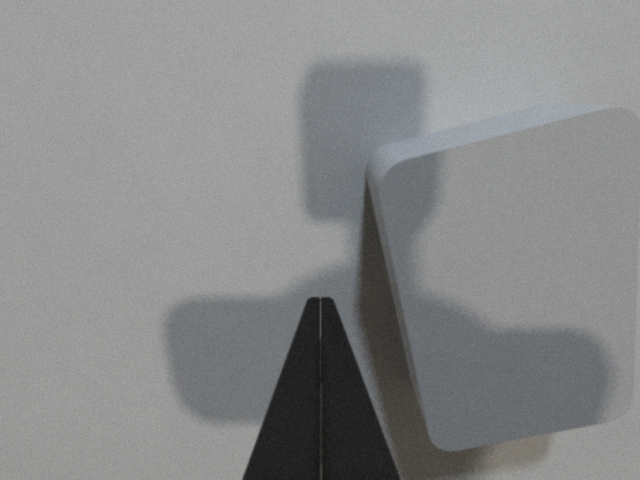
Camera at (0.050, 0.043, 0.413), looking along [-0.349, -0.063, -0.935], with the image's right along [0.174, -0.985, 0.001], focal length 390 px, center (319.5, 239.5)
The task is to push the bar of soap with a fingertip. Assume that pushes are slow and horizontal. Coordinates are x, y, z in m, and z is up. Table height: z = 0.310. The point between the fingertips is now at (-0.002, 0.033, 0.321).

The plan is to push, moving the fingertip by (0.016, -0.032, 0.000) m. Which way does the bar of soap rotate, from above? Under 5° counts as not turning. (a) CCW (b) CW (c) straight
b
